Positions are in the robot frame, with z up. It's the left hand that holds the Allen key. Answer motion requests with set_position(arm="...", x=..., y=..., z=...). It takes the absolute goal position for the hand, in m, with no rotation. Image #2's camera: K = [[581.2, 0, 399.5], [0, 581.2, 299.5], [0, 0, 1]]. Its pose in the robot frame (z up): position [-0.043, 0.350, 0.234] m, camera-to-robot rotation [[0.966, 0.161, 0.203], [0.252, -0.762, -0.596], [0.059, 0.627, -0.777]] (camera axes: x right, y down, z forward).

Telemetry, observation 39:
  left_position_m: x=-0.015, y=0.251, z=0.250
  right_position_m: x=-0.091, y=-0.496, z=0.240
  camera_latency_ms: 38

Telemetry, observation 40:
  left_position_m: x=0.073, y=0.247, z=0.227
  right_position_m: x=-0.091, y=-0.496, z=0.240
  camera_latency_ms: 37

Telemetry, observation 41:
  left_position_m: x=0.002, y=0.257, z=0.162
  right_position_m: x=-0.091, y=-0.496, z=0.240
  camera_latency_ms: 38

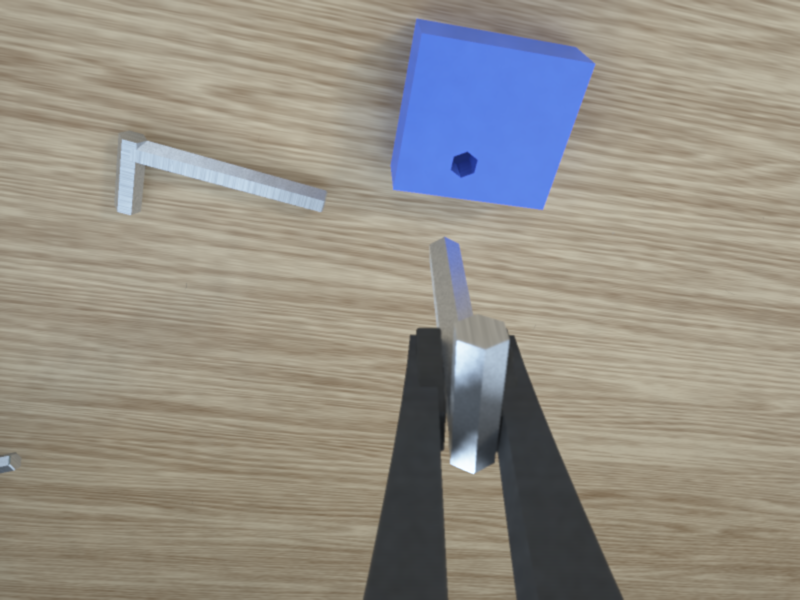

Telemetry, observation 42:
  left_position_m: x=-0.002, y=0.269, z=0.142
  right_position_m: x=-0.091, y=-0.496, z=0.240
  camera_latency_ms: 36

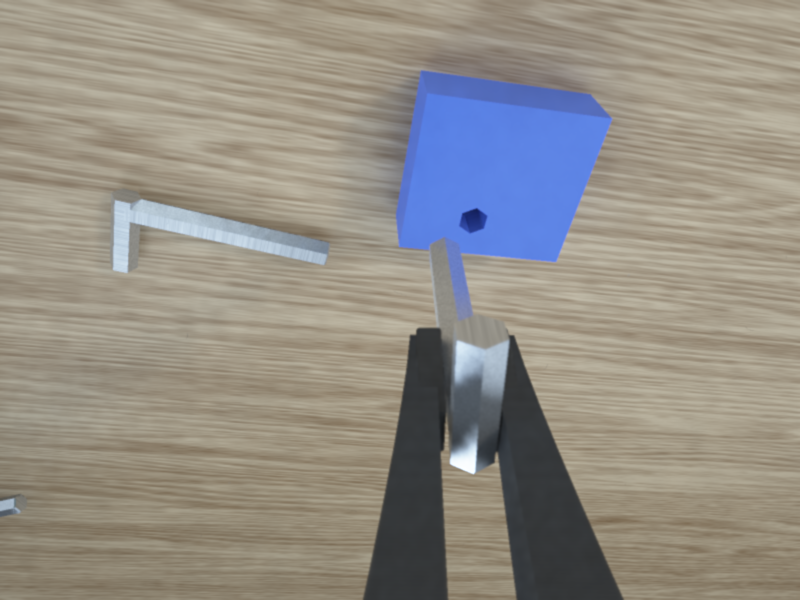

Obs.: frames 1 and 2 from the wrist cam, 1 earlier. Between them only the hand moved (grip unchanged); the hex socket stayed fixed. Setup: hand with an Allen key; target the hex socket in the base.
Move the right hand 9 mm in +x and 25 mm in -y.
set_position(arm="right", x=-0.082, y=-0.521, z=0.240)
